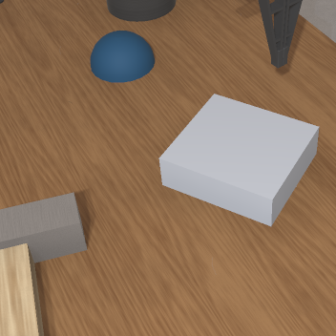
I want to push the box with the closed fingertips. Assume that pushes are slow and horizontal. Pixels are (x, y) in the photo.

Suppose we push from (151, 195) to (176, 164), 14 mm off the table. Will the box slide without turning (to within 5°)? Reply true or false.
false
